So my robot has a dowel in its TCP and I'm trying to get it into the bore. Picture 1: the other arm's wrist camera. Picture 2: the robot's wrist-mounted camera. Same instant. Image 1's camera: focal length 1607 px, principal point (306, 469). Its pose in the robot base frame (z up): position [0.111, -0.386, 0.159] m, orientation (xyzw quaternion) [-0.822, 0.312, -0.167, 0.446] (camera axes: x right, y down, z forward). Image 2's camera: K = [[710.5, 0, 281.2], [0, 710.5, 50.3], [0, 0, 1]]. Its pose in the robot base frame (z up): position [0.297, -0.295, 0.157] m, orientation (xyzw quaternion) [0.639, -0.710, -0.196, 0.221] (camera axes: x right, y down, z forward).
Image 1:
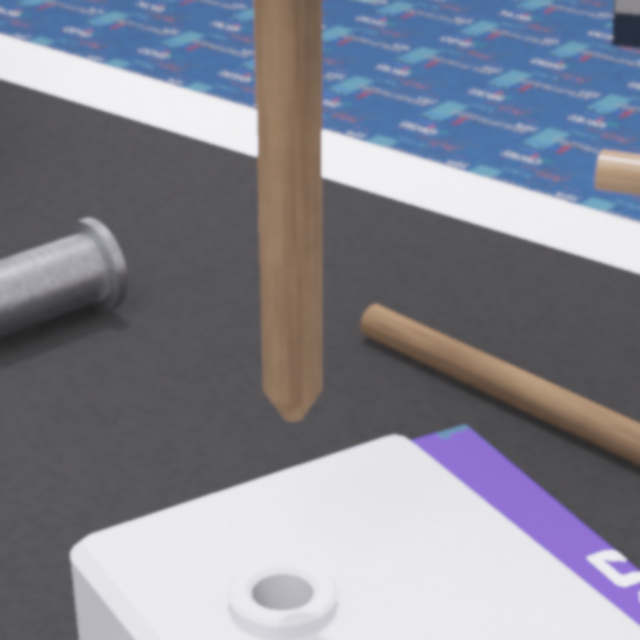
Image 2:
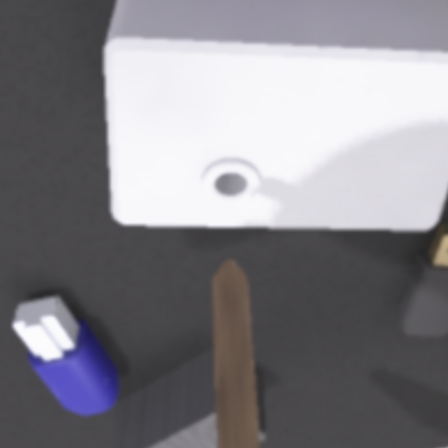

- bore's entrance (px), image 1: (282, 588)
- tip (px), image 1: (293, 416)
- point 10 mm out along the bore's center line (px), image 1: (281, 510)
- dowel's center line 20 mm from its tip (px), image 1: (290, 235)
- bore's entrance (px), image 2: (230, 186)
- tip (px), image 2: (229, 263)
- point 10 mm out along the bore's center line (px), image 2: (231, 225)
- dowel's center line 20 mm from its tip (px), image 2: (234, 374)
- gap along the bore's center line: 20 mm
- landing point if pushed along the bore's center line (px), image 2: (228, 179)
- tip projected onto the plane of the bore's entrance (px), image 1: (294, 580)
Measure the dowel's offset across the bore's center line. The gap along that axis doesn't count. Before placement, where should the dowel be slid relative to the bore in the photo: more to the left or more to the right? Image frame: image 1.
It should be slid more to the left.
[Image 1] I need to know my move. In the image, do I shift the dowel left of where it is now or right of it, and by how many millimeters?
Left of it, 1 mm
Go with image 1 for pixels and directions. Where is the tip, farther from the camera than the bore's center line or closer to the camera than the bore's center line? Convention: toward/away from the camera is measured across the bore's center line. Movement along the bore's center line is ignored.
farther
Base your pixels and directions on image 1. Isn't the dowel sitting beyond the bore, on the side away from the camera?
Yes
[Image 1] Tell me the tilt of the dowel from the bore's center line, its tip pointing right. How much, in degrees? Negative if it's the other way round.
0.1
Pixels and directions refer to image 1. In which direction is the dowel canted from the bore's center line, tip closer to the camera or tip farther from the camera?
farther
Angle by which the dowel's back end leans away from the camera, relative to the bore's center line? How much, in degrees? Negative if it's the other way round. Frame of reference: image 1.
-2.9
